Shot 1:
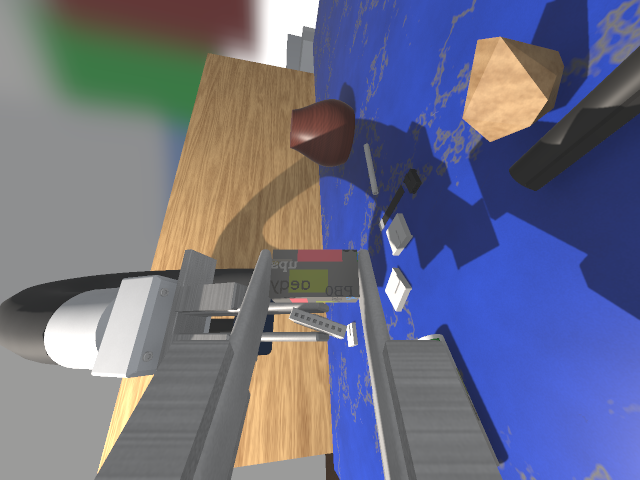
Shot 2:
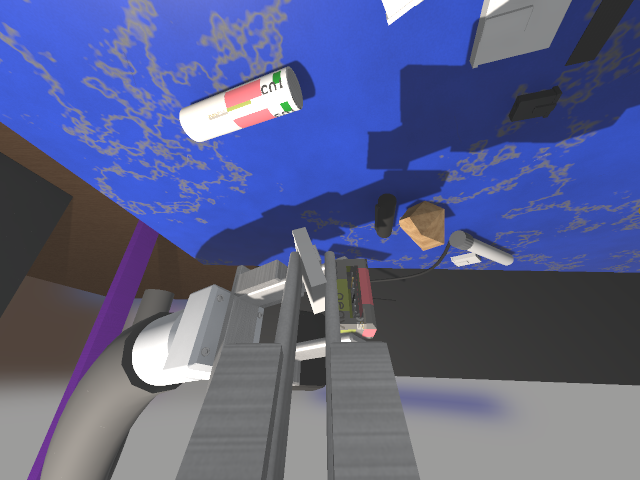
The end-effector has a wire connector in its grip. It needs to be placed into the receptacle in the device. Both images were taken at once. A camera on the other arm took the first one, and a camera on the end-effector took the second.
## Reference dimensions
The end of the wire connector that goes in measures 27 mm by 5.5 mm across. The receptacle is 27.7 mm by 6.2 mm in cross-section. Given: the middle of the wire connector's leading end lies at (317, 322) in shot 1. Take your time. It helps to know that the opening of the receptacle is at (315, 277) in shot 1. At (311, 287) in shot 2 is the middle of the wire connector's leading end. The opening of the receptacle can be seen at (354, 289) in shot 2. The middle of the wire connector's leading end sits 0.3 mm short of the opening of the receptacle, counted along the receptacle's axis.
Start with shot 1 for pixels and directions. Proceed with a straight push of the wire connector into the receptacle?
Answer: No. Roll the wire connector 19 degrees clockwise, as seen from its tail end. Move the wire connector 2 mm to the left and 21 mm toward the top of the picture. Then slide it straight in.

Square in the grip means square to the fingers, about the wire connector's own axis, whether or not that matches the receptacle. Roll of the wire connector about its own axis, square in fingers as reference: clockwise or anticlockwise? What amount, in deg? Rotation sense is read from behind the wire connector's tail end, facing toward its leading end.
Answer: 19 degrees anticlockwise
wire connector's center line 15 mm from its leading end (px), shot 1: (318, 324)
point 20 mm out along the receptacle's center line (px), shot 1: (316, 286)
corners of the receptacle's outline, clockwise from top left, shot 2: (346, 265), (357, 265), (363, 317), (350, 317)
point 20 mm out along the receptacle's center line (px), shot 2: (358, 268)
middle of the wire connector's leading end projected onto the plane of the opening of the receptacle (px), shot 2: (311, 287)
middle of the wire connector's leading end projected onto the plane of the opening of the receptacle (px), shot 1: (317, 322)
